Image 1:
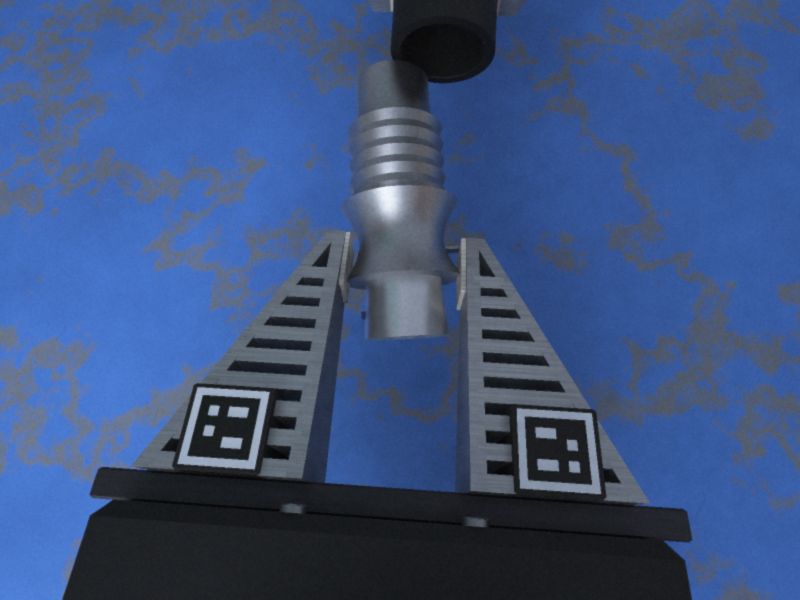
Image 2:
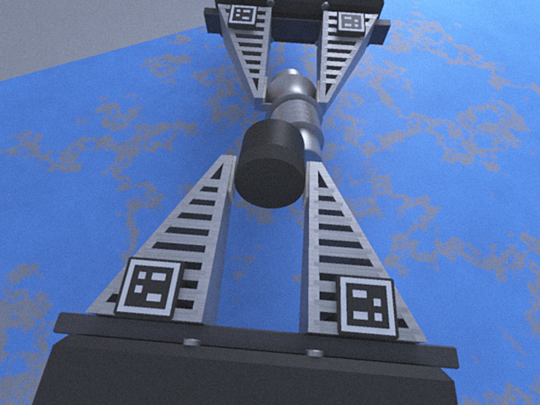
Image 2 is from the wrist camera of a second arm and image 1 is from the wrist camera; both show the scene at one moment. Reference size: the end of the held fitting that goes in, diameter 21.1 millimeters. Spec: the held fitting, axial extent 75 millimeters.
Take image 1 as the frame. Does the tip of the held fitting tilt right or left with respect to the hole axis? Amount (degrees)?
Left, 7 deg
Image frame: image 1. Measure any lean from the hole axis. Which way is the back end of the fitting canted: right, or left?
It's canted right.
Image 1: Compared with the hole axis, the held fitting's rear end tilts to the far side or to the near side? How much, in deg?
Near side, 1 deg
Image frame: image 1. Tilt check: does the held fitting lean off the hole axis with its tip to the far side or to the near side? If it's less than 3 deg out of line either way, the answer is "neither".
neither
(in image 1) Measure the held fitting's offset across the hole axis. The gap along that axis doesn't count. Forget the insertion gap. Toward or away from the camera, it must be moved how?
Toward the camera
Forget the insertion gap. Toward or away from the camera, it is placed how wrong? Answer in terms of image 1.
Too far away from the camera
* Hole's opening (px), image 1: x=442, y=53
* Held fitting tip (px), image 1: x=391, y=81
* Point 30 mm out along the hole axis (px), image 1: x=436, y=161
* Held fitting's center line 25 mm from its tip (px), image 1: x=396, y=163
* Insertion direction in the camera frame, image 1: [0.06, -0.99, 0.10]
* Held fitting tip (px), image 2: x=301, y=166
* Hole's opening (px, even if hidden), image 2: x=273, y=145
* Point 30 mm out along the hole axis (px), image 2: x=277, y=110
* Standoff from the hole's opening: 1.4 mm
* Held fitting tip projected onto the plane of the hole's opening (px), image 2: x=301, y=168
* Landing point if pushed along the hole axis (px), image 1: x=392, y=77
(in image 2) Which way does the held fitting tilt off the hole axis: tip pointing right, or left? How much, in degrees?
Right, 7 deg
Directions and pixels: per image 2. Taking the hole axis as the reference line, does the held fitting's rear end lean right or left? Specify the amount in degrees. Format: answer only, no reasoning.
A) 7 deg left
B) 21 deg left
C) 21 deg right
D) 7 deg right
A
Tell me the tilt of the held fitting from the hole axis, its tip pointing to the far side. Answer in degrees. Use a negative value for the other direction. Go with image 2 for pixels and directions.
1
